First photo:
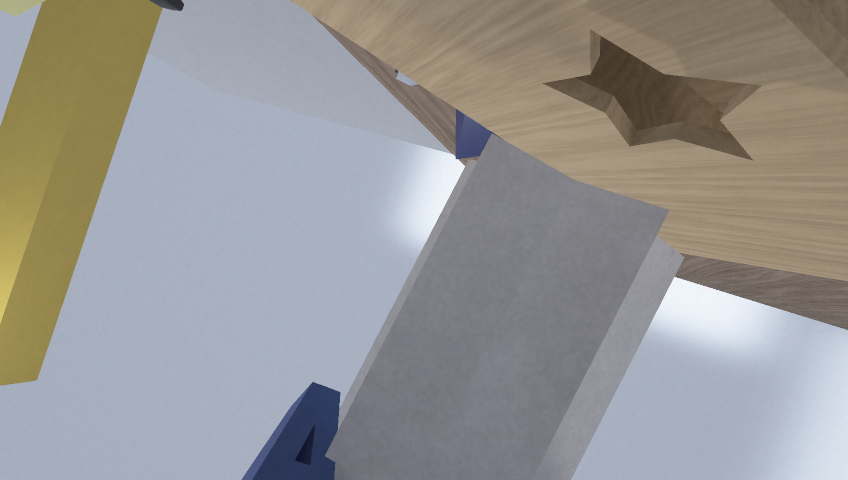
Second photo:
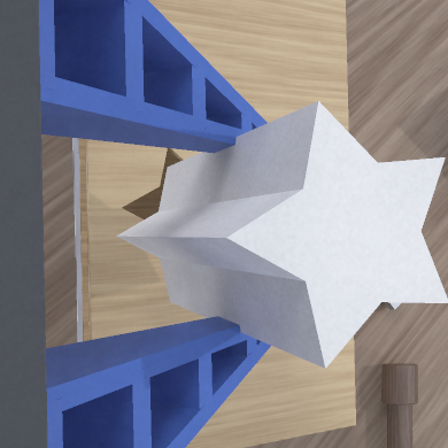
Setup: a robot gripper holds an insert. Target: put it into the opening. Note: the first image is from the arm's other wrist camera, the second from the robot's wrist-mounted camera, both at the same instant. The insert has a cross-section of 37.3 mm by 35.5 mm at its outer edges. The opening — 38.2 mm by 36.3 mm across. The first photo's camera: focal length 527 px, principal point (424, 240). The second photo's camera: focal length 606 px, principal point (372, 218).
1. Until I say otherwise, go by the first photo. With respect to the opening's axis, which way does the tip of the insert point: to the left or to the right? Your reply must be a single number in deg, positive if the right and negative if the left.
1
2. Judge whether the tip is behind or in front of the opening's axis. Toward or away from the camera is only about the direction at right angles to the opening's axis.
In front
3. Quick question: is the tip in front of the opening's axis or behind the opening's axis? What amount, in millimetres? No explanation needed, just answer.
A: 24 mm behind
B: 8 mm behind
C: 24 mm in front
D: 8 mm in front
D
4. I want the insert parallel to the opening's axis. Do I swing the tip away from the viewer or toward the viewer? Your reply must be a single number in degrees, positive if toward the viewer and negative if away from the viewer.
-2
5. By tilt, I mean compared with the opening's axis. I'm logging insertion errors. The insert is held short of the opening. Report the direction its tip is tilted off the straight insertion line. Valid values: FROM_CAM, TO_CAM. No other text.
TO_CAM
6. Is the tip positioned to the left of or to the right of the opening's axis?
Left
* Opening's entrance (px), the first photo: (649, 105)
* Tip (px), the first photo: (571, 197)
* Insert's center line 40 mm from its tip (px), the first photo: (449, 434)
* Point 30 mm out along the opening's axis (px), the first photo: (570, 267)
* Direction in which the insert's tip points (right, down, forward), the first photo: [0.46, -0.89, 0.01]
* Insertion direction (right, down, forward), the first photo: [0.45, -0.89, 0.06]
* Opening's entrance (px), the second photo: (189, 207)
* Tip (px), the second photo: (191, 233)
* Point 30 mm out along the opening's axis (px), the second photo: (212, 203)
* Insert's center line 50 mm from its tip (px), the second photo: (251, 233)
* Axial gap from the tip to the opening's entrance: 21 mm
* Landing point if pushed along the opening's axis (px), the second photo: (176, 233)
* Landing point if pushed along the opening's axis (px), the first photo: (632, 73)
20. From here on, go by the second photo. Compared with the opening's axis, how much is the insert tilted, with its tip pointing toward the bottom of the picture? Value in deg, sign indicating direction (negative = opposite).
0
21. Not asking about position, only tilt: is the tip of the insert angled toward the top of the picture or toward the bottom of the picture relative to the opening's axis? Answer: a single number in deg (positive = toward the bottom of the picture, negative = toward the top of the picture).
0
